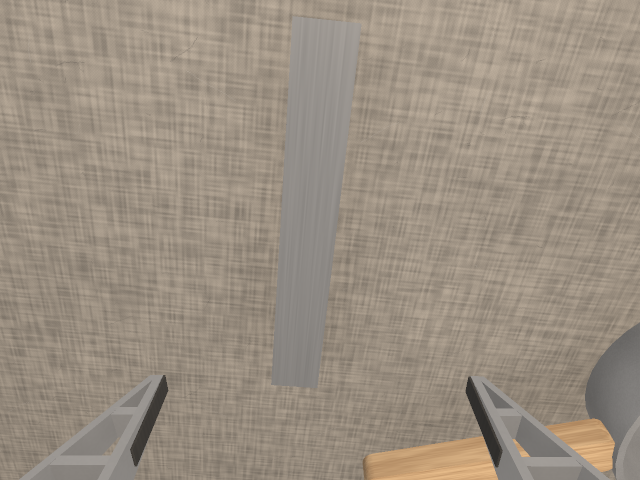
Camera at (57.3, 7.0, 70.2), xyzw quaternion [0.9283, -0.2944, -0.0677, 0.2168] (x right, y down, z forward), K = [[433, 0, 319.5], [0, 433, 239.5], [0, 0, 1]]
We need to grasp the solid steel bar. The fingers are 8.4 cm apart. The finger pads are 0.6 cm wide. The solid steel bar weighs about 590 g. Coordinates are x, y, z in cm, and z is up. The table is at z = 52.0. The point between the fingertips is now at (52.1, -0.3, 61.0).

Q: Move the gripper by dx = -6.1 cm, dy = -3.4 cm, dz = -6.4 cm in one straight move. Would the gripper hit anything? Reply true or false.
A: false

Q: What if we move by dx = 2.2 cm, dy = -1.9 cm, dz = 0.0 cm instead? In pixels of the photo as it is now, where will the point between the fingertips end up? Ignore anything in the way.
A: (417, 390)

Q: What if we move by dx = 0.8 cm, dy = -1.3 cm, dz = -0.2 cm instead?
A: (366, 394)
